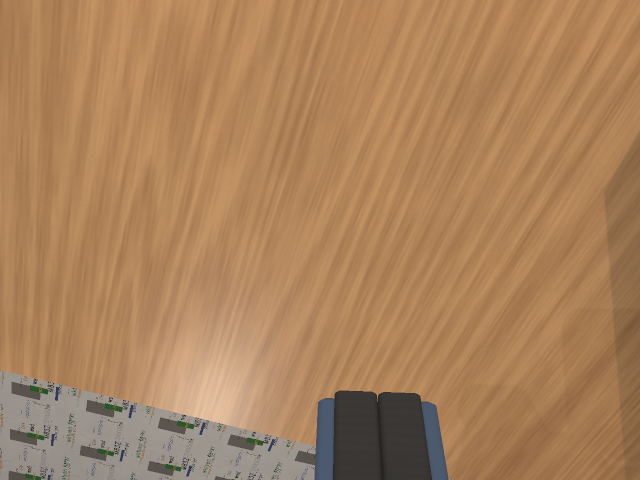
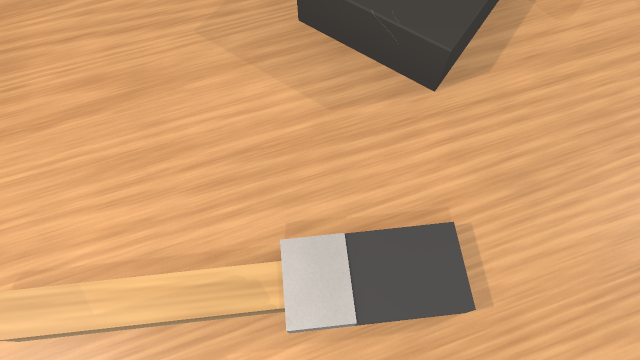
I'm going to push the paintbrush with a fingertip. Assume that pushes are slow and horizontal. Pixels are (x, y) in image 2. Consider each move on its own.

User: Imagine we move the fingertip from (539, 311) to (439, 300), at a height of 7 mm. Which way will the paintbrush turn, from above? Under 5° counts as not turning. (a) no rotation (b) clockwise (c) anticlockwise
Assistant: a

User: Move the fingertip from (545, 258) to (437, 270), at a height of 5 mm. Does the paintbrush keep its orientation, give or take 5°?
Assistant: Yes.

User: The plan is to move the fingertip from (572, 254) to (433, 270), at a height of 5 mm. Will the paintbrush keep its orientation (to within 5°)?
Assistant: Yes
